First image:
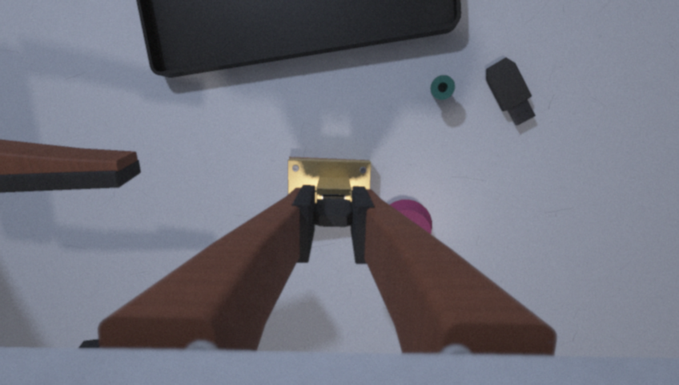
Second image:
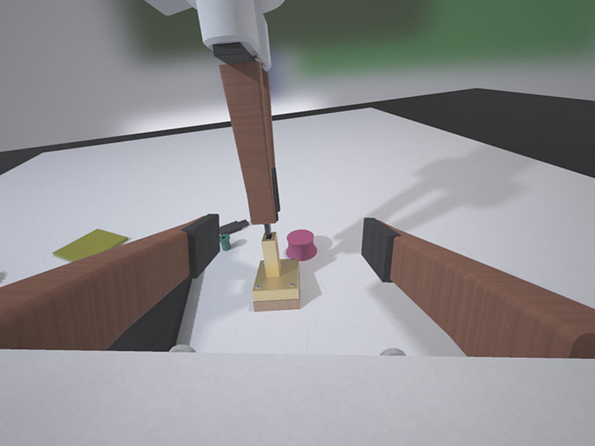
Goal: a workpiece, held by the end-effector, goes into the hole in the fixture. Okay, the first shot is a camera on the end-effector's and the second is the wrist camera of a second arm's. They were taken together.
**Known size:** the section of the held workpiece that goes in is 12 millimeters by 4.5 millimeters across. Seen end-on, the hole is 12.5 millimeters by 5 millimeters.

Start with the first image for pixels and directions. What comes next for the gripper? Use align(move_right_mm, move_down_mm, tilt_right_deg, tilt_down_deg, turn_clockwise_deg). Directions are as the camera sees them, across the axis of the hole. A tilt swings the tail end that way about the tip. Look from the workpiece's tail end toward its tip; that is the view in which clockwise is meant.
align(0.0, 0.2, 0, 0, 0)
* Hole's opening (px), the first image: (333, 199)
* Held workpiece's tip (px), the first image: (333, 200)
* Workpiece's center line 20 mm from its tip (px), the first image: (333, 209)
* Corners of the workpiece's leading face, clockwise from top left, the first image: (322, 196), (344, 196), (344, 204), (322, 204)
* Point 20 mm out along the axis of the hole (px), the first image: (333, 207)
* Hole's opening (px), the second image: (269, 236)
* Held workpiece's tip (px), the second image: (268, 232)
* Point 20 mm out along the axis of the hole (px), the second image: (266, 216)
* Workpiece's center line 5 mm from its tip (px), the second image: (267, 227)
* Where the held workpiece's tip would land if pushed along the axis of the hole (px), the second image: (268, 236)
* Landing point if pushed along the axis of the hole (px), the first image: (333, 198)
